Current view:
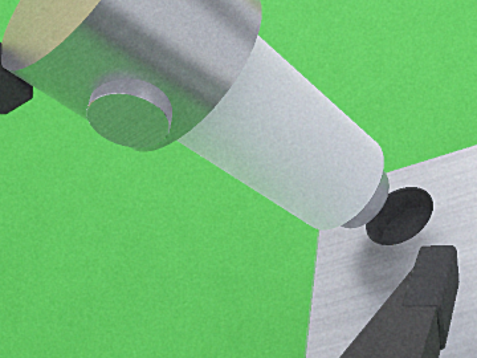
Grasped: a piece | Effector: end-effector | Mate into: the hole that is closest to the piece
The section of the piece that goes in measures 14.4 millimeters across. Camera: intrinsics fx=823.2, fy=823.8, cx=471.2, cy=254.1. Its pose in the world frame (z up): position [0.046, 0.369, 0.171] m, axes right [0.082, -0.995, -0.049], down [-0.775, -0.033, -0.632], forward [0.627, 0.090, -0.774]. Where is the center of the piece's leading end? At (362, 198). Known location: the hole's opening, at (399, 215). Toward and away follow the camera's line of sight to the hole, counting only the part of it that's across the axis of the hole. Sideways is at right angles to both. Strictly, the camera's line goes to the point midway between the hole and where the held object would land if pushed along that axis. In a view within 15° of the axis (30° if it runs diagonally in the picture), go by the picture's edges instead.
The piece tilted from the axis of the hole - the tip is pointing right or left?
Right

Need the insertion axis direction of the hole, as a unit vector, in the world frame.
[0.04, -0.31, -0.95]

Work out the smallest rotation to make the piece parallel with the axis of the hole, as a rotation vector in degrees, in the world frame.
[12, 6, -2]

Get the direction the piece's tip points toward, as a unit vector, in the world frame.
[0.15, -0.50, -0.85]

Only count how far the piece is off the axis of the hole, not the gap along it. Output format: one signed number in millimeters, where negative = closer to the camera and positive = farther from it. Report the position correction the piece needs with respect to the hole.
-2.6

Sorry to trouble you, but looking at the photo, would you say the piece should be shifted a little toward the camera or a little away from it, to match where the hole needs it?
toward

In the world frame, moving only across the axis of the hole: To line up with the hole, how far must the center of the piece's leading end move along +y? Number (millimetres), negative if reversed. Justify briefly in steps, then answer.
Move right ≈ 4.1 mm, along [0.55, -0.79, 0.28]
Move farther from the camera ≈ -2.6 mm, along [0.84, 0.53, -0.14]
y: 4.1 × -0.79 + -2.6 × 0.53 = -4.6 mm
=> -4.6
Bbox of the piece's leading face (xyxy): [337, 170, 389, 228]
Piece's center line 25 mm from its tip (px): (274, 131)
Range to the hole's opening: 17.2 cm
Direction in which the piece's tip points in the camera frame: [0.55, 0.44, 0.71]
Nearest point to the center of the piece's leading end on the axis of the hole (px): (384, 193)
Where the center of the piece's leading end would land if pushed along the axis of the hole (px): (378, 220)
